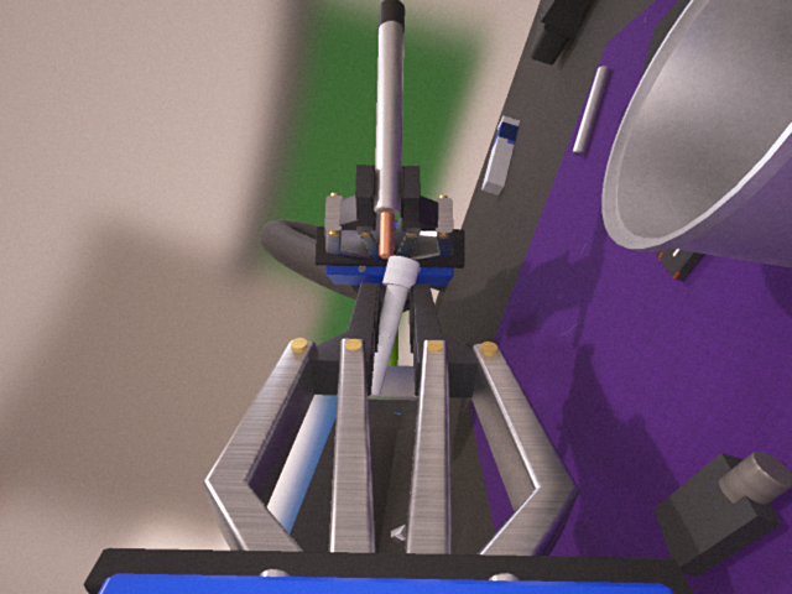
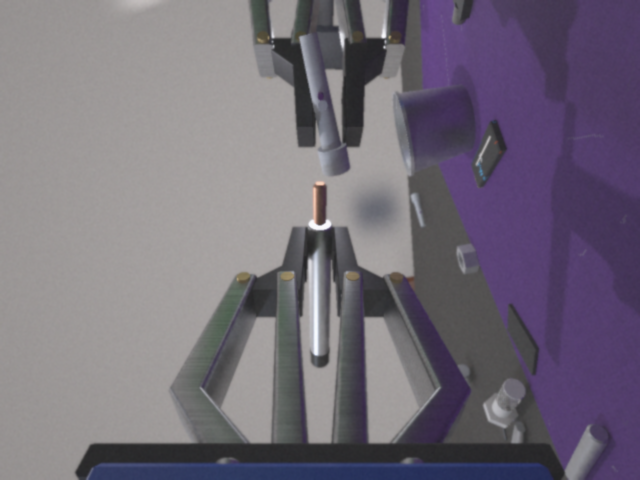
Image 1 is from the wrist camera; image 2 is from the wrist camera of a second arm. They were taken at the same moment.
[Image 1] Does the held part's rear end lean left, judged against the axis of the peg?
Yes
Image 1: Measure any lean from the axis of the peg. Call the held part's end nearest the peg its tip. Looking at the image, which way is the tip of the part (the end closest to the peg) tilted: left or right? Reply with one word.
right
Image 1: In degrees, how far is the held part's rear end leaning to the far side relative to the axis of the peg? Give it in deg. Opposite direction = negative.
0
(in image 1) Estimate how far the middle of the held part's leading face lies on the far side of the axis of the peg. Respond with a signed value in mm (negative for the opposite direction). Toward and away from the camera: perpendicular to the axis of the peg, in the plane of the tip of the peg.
-7
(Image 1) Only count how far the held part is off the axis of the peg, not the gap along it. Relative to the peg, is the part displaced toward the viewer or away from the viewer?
Toward the viewer
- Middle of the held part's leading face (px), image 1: (404, 260)
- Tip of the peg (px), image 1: (386, 258)
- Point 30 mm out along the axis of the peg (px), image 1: (384, 335)
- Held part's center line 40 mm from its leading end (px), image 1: (378, 367)
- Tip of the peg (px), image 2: (320, 183)
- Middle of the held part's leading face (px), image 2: (336, 170)
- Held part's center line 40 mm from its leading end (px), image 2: (314, 64)
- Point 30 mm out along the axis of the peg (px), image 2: (320, 103)
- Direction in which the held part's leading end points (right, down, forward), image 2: [0.22, 0.82, 0.52]
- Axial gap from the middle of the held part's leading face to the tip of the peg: 3 mm
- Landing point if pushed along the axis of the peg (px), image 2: (336, 176)
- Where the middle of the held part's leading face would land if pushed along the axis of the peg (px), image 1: (404, 254)
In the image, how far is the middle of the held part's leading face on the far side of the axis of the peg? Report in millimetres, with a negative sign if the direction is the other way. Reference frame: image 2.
8
